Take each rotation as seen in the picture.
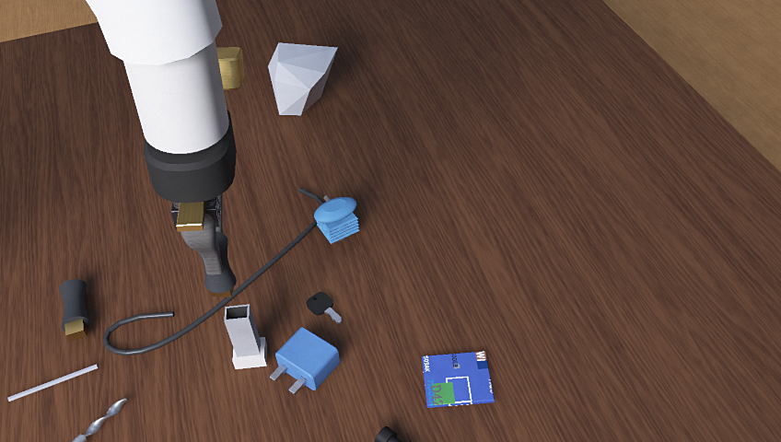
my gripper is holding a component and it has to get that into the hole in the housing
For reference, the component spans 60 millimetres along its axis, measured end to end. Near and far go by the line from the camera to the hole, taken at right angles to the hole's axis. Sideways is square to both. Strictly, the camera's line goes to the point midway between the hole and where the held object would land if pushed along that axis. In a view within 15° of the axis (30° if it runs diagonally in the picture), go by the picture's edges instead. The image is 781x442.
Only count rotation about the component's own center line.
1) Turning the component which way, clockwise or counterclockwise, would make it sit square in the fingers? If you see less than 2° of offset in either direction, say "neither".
Counterclockwise
